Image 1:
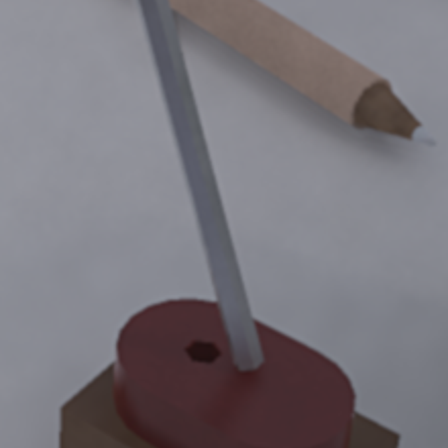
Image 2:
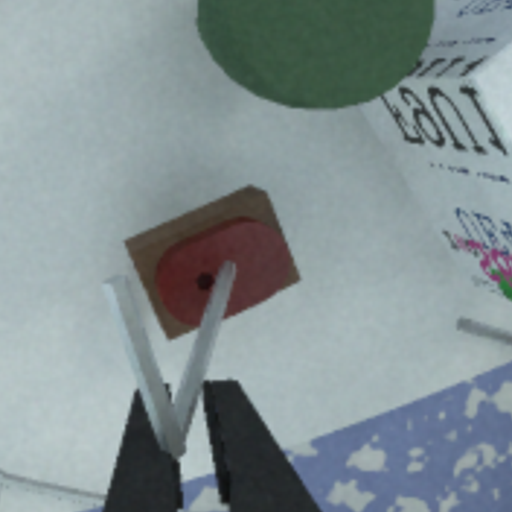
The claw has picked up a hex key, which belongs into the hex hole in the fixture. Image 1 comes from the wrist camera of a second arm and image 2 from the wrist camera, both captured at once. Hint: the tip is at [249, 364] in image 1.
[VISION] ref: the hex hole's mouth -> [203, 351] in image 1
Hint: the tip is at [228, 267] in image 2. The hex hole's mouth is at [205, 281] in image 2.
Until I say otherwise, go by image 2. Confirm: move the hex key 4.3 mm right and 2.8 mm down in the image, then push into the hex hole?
No. That move goes the wrong way. Tilt the hex key's tail end 18° right and 9° up in the image, pivoting on its tip. Roll it 4° counterclockwise, as seen from its tail end. Move the hex key 4.3 mm left and 2.8 mm down in the image. Then push it straight in.
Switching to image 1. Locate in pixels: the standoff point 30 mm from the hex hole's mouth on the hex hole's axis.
[223, 113]
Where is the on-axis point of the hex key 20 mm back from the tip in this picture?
[203, 193]
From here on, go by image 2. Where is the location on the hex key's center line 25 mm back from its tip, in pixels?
[212, 319]
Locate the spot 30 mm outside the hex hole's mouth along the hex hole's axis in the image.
[240, 321]
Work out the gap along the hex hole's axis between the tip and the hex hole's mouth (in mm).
0.6
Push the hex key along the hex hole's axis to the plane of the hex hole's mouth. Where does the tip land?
[228, 266]
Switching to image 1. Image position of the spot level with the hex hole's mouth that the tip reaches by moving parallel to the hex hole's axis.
[249, 368]
